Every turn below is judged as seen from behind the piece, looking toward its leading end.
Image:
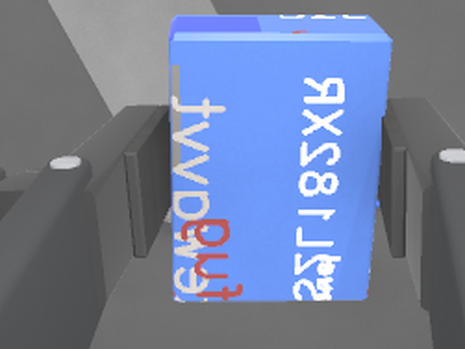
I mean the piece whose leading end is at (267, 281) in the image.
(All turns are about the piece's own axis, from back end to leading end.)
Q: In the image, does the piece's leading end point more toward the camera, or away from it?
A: away
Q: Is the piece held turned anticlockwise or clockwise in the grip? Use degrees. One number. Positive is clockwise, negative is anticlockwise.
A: -8
